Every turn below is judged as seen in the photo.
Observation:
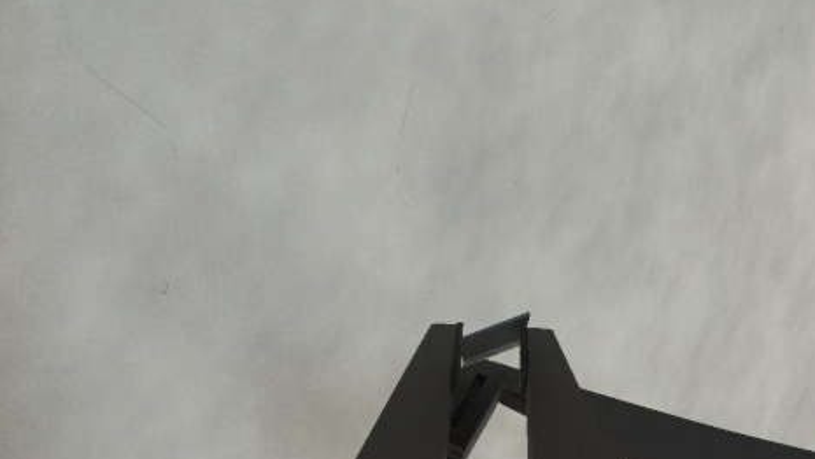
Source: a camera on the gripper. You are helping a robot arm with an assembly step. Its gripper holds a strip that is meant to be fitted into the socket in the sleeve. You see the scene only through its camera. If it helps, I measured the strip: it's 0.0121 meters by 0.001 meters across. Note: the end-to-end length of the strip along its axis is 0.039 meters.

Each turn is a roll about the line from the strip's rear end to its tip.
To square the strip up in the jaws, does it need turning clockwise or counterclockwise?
Clockwise
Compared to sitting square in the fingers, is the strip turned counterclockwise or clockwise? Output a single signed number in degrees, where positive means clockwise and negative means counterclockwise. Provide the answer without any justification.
-24
